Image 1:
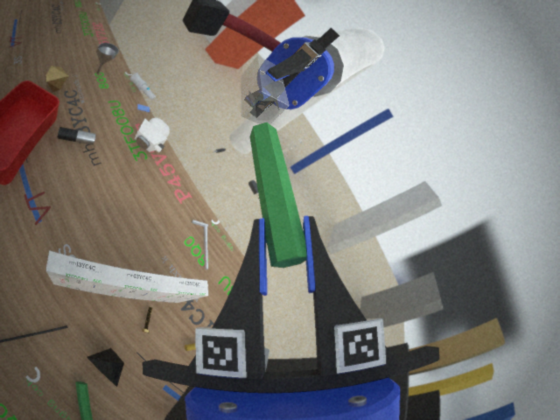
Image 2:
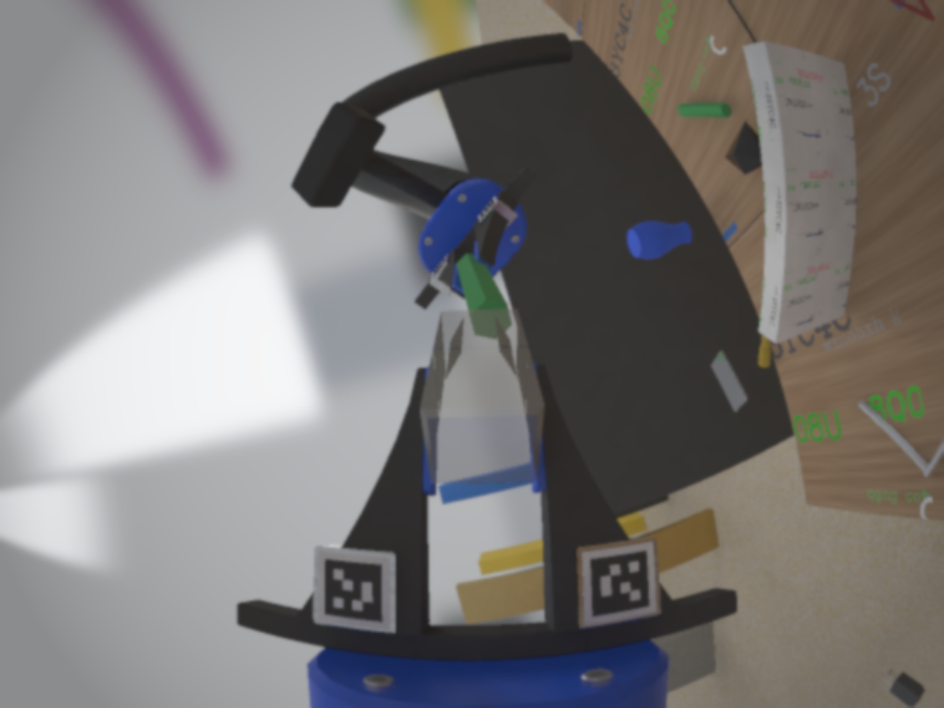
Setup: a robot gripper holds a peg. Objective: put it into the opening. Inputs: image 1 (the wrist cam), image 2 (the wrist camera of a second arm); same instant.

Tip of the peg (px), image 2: (491, 320)
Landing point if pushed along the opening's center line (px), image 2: (493, 339)
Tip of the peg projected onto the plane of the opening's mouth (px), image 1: (261, 115)
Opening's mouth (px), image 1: (264, 111)
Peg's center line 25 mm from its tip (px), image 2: (481, 295)
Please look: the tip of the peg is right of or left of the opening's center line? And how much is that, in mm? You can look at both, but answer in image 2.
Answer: 3.7 mm right
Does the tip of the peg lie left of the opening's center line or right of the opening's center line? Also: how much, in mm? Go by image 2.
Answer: 3.7 mm right
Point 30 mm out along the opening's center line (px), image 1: (269, 150)
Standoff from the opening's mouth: 14.4 mm
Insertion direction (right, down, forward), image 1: [-0.12, -0.91, 0.40]
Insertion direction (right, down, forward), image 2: [-0.01, 0.46, -0.89]
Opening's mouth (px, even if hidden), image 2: (480, 339)
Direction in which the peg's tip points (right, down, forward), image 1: [-0.18, -0.86, 0.47]
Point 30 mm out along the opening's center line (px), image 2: (479, 304)
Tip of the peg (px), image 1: (262, 132)
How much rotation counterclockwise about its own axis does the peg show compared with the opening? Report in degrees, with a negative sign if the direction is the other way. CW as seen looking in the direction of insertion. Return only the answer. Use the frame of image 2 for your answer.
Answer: 18
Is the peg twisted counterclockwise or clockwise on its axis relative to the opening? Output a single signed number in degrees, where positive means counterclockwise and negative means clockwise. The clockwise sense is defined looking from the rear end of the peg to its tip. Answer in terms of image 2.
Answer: 18
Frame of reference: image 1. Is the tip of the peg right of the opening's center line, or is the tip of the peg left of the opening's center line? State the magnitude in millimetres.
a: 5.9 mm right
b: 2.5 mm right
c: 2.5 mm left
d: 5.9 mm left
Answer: c
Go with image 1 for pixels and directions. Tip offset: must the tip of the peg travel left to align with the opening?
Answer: No
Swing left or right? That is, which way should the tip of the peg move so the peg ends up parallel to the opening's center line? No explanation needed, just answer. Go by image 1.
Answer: Right
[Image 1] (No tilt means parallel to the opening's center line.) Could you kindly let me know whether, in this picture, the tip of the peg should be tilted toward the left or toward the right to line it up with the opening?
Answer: The tip should be tilted toward the right.
